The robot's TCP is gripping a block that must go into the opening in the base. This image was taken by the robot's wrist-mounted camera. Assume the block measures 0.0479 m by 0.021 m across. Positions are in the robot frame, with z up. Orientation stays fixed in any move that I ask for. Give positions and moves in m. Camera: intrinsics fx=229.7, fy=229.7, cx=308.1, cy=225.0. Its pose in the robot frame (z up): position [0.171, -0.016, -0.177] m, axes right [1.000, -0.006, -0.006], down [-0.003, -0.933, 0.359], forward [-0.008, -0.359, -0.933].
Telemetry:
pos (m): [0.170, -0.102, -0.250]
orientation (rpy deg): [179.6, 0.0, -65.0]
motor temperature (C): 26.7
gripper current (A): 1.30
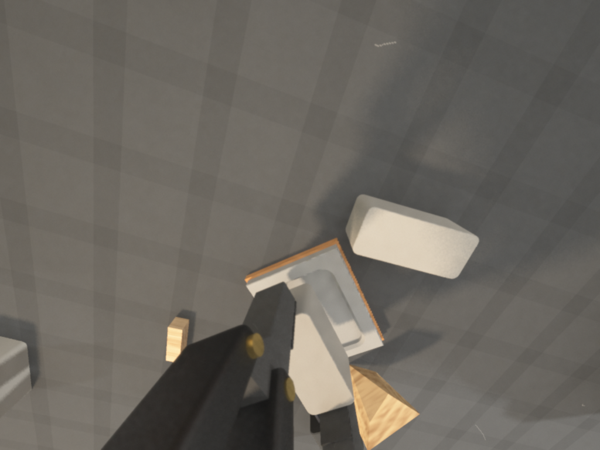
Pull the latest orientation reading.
[179.6, 0.0, -65.0]
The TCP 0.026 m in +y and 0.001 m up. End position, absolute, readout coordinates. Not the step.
[0.170, -0.076, -0.249]
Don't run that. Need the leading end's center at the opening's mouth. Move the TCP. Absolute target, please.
[0.178, -0.105, -0.262]
